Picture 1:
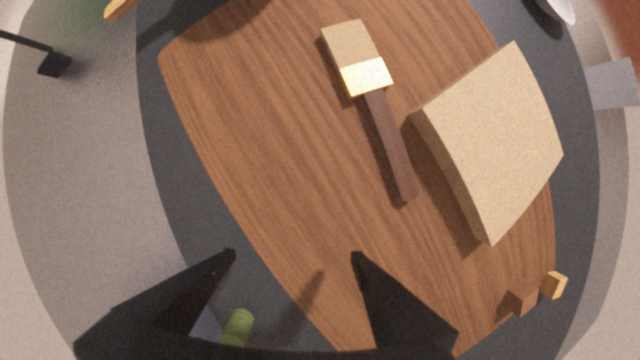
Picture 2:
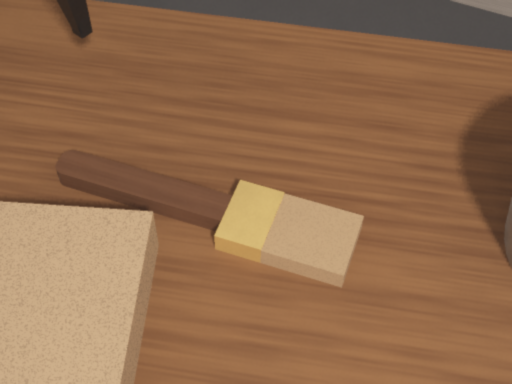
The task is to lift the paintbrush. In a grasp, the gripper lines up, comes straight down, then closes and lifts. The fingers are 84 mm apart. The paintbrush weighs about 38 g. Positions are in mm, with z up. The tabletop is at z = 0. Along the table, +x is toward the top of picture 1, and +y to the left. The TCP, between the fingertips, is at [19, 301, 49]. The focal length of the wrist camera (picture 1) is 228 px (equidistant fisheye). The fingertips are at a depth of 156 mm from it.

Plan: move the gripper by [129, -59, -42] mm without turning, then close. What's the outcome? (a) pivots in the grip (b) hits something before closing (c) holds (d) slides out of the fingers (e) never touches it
c
